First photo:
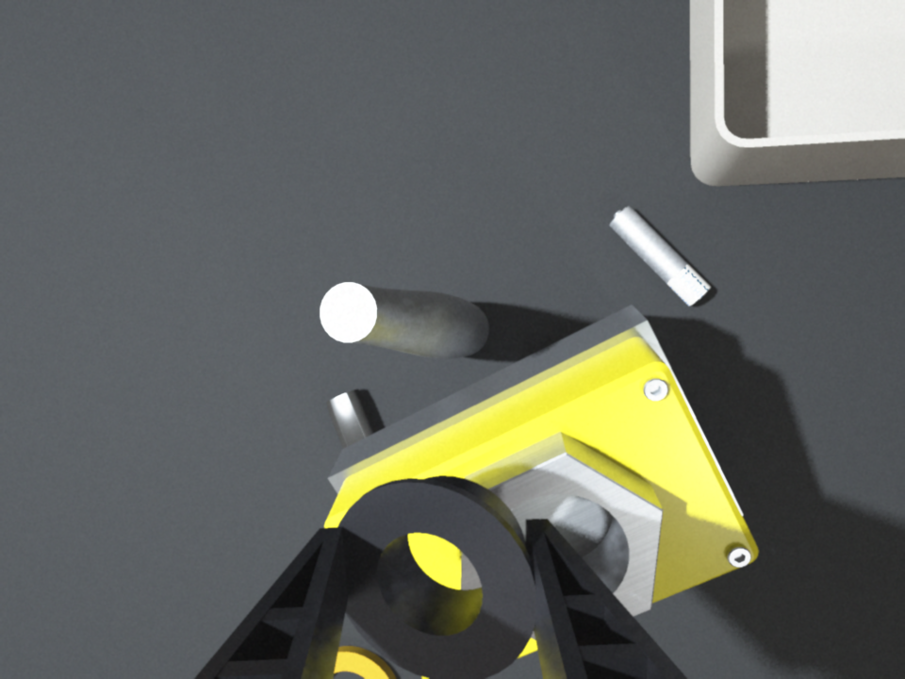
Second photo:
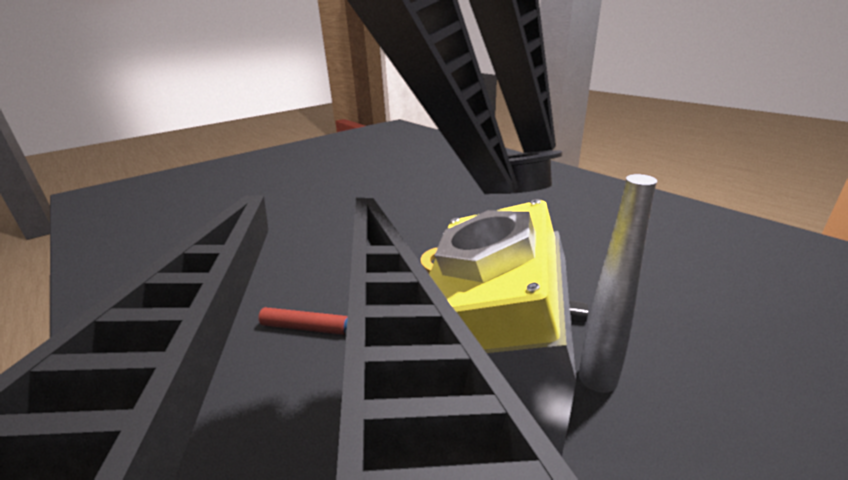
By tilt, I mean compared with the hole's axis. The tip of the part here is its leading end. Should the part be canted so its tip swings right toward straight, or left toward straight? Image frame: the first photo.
Left
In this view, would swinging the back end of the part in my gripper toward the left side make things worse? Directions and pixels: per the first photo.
Yes
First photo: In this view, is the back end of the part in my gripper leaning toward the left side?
Yes
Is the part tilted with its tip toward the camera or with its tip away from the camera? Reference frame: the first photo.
It's tilted 2.7° with its tip away from the camera.
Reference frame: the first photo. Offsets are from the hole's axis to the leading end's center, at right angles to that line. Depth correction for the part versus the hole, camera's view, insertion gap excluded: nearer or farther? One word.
farther
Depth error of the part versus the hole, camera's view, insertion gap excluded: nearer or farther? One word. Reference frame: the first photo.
nearer
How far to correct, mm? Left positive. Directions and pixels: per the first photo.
-24.1 mm
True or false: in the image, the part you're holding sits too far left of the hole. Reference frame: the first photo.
True
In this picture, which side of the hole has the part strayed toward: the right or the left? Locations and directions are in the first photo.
It has strayed toward the left.
